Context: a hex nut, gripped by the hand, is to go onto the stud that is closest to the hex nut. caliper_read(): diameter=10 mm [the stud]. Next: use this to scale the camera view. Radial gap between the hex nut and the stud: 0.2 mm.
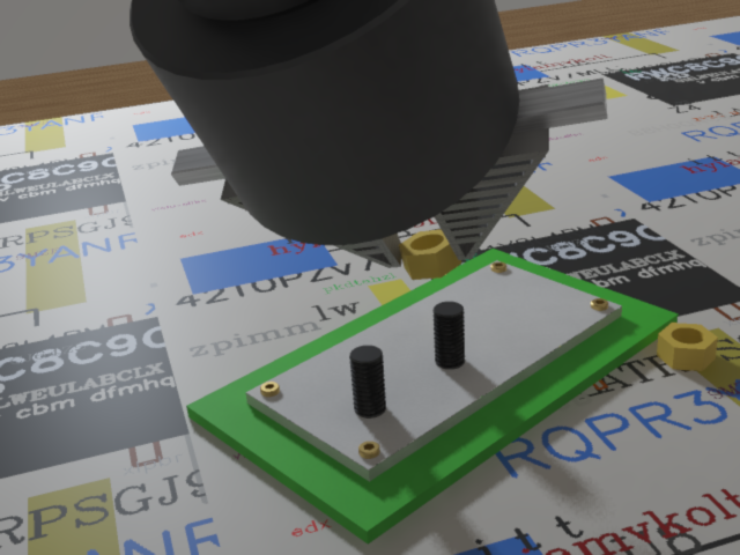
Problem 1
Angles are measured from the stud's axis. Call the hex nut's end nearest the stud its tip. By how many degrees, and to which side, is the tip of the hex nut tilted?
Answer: 11° to the right

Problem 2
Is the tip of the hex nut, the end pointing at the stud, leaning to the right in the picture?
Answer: Yes

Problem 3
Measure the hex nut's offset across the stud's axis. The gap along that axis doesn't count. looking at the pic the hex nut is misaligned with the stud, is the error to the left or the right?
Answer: to the left
